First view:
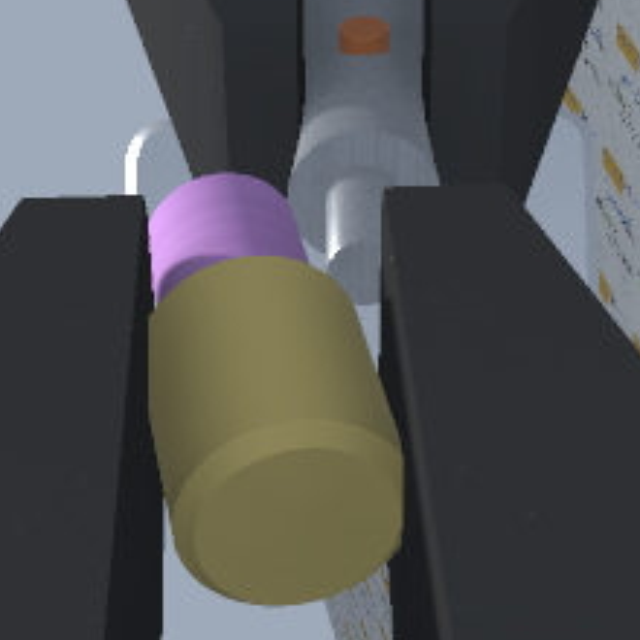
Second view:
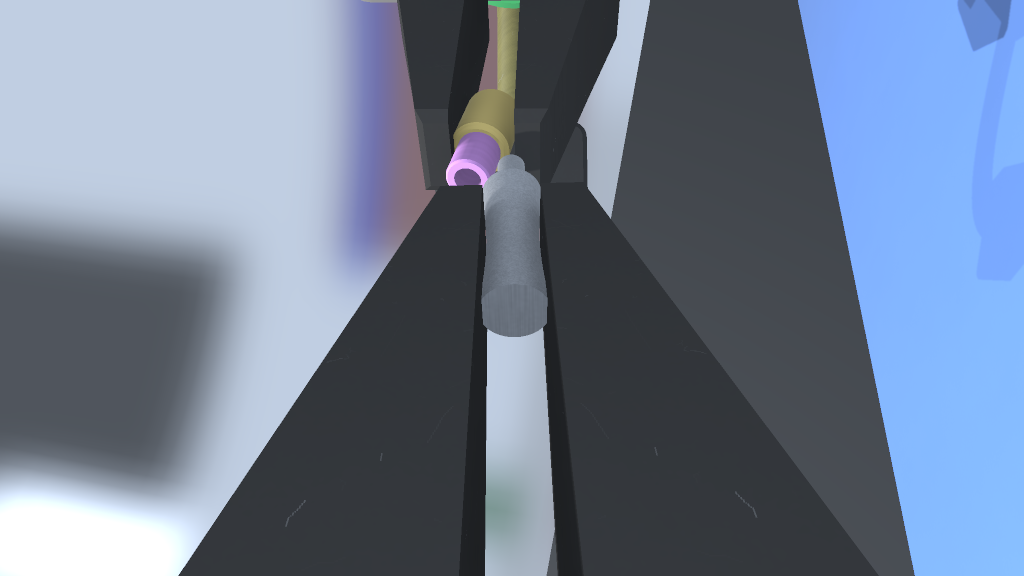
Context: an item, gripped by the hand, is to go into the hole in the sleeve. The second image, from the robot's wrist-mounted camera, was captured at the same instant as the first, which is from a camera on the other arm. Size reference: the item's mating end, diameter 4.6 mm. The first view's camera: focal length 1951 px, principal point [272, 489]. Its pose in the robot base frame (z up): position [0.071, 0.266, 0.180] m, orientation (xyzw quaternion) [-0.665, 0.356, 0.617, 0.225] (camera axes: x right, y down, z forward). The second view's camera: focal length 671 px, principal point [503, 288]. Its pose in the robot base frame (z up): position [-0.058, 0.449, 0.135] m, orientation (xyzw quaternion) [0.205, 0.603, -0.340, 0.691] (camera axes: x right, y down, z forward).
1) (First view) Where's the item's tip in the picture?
[364, 273]
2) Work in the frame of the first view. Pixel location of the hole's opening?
[220, 235]
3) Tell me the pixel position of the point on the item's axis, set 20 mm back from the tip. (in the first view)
[363, 109]
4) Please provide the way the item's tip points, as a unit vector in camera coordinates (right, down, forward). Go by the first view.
[-0.03, 0.63, -0.78]
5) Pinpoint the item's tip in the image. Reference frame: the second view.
[511, 166]
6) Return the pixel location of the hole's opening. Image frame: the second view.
[467, 180]
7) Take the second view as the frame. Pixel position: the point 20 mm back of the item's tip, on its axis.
[512, 238]
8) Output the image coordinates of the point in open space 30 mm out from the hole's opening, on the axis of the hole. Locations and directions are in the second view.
[420, 296]
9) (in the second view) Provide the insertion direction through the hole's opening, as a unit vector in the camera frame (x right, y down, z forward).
[0.19, -0.69, 0.70]
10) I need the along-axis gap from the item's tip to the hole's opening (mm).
3
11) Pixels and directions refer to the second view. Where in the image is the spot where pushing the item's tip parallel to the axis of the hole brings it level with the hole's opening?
[514, 156]
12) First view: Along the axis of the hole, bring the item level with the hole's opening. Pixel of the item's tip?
[374, 302]
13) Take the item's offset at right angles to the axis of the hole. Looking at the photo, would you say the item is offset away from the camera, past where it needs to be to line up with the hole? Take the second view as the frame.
No
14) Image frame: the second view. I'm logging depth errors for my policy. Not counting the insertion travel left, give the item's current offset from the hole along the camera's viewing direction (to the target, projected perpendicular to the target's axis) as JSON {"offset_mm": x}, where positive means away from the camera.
{"offset_mm": -8}
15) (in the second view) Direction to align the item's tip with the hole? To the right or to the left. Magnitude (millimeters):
6 mm left
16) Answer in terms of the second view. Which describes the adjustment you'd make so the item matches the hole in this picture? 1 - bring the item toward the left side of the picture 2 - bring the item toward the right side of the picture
1
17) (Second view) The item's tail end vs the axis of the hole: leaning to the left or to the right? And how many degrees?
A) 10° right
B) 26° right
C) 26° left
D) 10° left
A
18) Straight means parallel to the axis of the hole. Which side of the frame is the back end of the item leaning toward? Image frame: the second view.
Right
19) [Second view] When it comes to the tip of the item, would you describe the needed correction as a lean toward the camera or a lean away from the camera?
Toward
